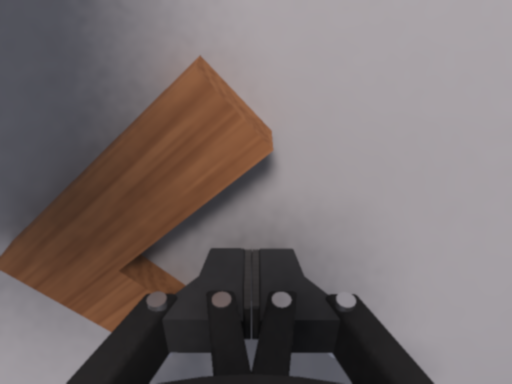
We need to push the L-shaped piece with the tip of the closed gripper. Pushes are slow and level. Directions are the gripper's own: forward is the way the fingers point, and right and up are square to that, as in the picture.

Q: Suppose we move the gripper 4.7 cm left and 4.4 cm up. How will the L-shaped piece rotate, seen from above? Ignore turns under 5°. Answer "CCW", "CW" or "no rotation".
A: CCW

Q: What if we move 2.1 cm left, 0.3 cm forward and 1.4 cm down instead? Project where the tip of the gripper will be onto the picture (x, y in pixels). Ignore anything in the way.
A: (184, 289)

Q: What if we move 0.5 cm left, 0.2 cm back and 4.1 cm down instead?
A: (237, 352)

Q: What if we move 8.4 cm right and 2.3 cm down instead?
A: (508, 316)
